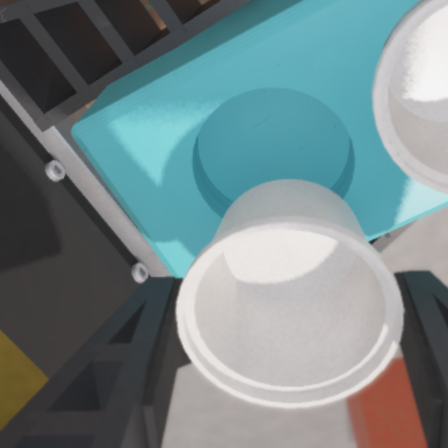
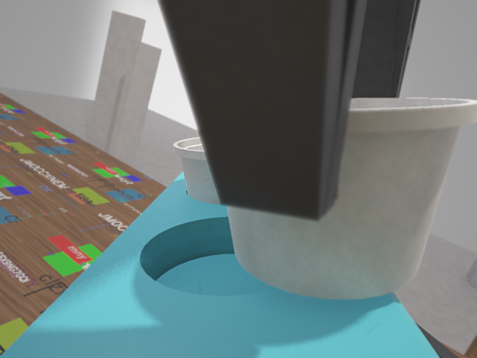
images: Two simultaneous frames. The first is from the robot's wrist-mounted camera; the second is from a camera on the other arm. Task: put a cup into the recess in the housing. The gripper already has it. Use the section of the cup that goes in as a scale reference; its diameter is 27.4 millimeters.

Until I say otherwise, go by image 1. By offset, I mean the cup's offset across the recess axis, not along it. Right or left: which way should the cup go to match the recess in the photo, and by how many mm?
Left, 2.8 mm

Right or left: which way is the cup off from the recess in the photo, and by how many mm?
Right, 2.8 mm

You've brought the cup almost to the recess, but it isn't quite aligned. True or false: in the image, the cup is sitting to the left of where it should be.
False

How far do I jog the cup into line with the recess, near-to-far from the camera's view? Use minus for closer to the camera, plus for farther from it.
-15.6 mm

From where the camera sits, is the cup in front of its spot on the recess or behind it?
behind
